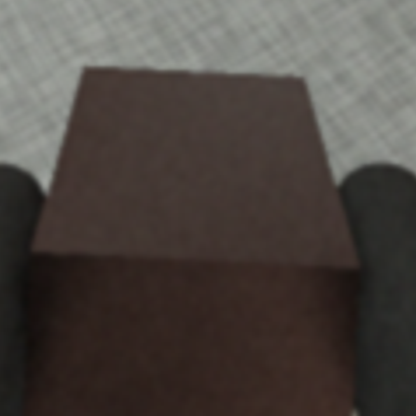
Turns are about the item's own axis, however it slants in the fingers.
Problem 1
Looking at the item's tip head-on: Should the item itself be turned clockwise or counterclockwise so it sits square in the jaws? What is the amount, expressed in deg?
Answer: Clockwise, 3°

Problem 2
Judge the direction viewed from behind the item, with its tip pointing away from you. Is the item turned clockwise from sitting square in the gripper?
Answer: Yes
